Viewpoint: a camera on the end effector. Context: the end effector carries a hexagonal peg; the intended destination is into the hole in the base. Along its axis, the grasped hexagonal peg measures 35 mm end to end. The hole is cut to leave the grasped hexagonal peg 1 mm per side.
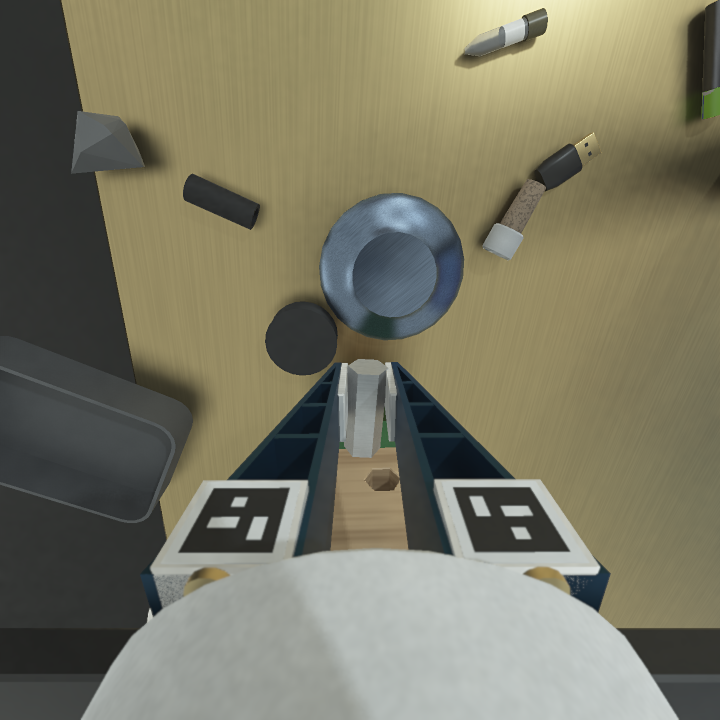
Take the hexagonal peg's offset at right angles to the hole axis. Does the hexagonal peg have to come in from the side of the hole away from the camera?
No

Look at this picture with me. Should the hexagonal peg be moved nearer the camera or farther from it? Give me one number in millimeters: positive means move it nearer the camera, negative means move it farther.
-14.9 mm
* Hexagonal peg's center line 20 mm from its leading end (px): (365, 403)
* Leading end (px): (362, 447)
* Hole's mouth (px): (382, 478)

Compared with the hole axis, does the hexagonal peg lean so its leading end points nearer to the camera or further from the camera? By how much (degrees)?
1 degree further

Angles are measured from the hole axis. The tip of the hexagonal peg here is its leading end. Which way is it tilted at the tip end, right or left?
left

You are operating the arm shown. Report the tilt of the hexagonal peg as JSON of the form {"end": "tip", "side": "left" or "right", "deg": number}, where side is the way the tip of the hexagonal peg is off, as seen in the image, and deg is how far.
{"end": "tip", "side": "left", "deg": 4}
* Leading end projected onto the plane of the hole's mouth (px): (362, 503)

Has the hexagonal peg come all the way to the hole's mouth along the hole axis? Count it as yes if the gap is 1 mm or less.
No
